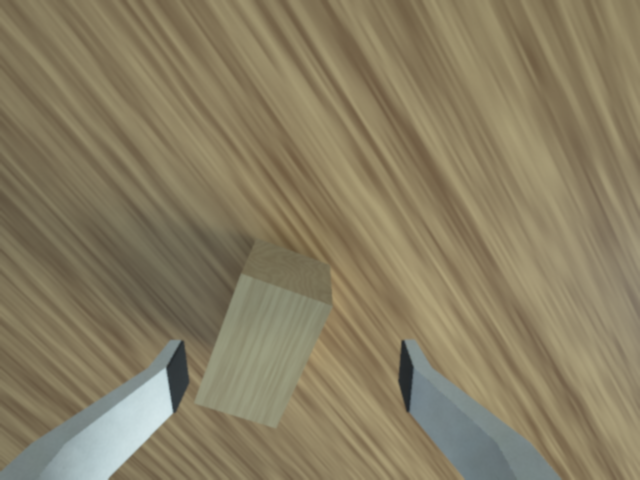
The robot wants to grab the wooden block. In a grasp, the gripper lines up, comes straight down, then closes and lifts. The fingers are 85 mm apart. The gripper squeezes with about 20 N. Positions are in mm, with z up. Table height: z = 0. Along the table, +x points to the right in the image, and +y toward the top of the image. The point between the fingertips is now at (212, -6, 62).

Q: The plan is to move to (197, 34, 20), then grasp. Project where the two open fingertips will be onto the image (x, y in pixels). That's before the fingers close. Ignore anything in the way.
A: (172, 232) and (355, 232)

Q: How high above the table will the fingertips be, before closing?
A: 20 mm

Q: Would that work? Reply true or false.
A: false

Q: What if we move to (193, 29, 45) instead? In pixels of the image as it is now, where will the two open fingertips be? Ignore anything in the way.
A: (141, 264) and (349, 264)

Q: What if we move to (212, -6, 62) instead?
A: (185, 360) and (397, 360)

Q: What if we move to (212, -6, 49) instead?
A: (196, 342) and (393, 342)

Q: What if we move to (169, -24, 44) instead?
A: (107, 369) and (293, 369)
